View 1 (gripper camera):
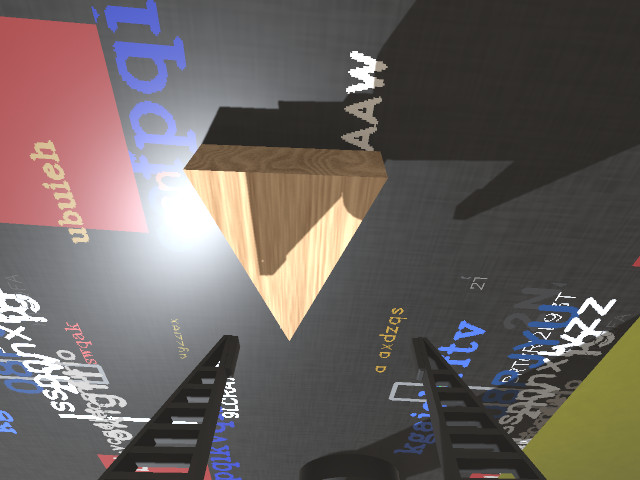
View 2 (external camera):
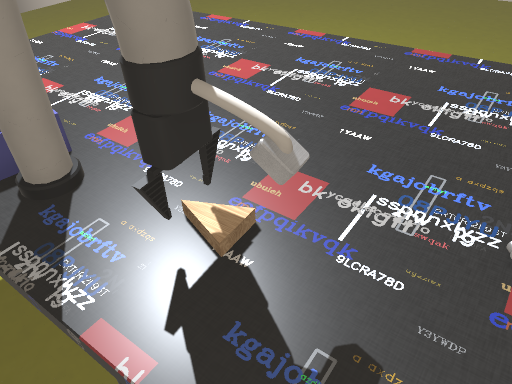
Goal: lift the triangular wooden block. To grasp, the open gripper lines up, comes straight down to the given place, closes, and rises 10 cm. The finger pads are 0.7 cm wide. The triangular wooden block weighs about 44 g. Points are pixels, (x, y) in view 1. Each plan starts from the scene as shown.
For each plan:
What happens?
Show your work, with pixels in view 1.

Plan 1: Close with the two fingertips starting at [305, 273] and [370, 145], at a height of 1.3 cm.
Way in: a finger hits the triangular wooden block at [309, 293].
Answer: A finger hits the triangular wooden block on the way in.

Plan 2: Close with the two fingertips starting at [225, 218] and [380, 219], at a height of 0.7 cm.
Way in: clear.
The fingers overlap it by 1.6 cm from their tips.
Width at the pads: 5.0 cm
Once gripped, the pads press on it about 20° from head-on.
Weight: about 44 g
Center of mass: [289, 227], 0.1 cm horizontally from the middle of where it's gripped
The pads can hold that.
Answer: It's held firmly, and lifts cleanly.
